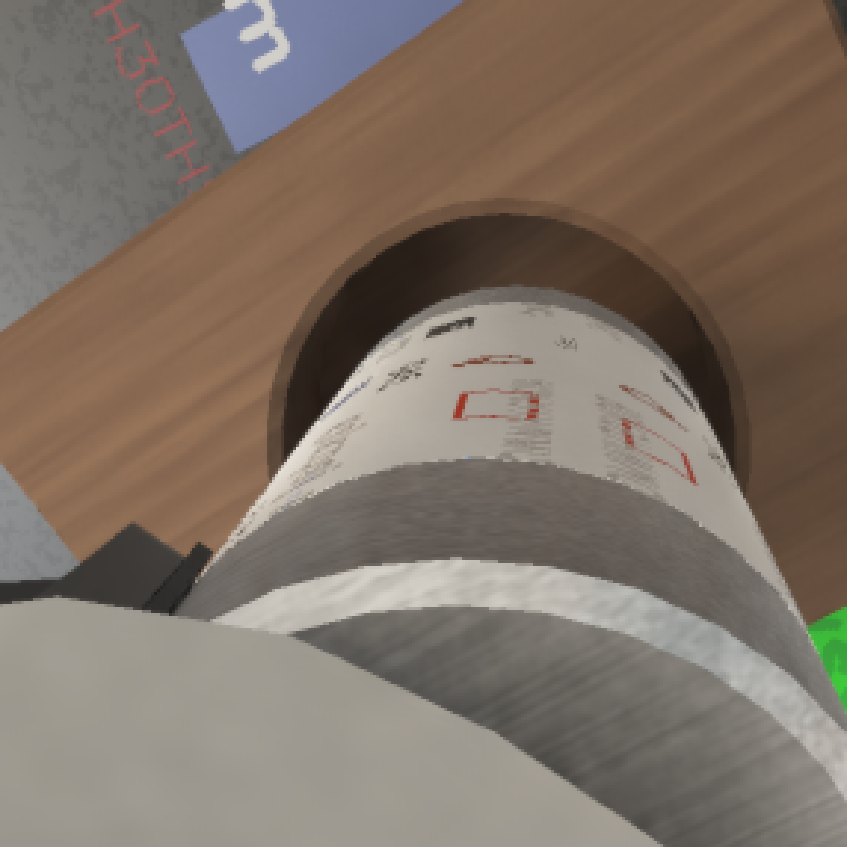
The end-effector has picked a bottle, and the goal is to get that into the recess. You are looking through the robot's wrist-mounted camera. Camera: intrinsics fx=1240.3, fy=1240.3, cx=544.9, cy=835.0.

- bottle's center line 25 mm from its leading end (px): (514, 546)
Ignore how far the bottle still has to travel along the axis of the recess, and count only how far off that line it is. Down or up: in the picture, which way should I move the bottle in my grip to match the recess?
up
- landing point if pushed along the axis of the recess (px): (519, 494)
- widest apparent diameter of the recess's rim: 467 px
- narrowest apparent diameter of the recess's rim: 454 px
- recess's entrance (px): (508, 469)
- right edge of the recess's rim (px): (736, 469)
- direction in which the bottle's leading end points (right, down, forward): [0.01, -0.51, 0.86]
